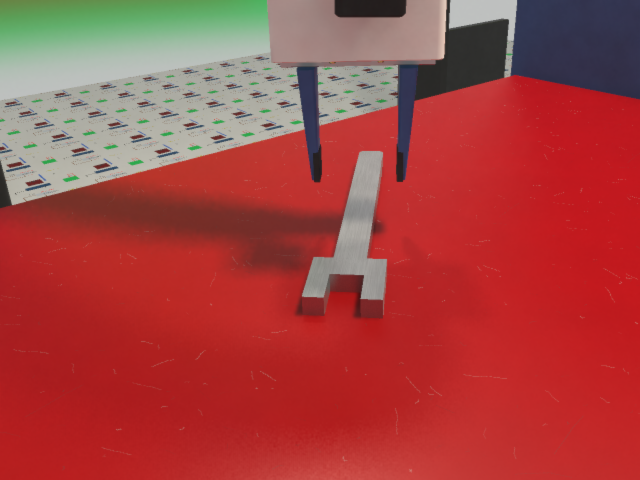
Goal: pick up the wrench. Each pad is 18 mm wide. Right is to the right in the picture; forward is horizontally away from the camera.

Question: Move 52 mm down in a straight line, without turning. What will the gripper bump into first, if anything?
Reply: The table
